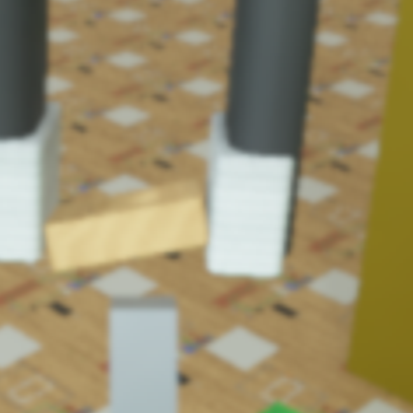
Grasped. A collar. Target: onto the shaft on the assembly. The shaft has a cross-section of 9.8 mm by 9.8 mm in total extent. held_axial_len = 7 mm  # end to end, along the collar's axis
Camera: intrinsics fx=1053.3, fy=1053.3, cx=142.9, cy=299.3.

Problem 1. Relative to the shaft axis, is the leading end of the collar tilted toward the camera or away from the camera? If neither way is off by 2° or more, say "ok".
ok
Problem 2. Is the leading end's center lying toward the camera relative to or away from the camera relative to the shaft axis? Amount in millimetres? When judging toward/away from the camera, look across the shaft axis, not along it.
Hard to tell from this view: somewhere between 0.0 mm and 10.0 mm away. A closer look or another angle would help.
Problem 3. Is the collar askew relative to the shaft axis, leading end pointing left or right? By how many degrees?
10° right
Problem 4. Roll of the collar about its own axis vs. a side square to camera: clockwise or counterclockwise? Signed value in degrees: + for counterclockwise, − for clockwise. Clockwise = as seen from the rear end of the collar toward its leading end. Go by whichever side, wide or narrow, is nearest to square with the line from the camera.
-3
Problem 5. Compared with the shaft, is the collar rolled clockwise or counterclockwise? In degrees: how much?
0°
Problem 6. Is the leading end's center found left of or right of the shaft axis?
Left
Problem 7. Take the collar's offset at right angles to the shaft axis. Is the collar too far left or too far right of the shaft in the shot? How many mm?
Left, 1.5 mm
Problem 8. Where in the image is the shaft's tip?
(143, 302)
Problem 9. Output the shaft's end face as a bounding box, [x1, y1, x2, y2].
[109, 295, 177, 309]
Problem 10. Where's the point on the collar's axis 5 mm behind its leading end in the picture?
(127, 212)
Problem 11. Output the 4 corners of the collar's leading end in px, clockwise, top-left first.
(65, 244), (204, 219), (212, 244), (52, 273)
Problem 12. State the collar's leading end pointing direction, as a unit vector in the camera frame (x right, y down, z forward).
[0.18, 0.96, 0.22]
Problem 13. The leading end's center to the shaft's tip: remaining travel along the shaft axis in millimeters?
8.0 mm
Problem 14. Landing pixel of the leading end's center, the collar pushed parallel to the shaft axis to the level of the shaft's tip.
(133, 296)
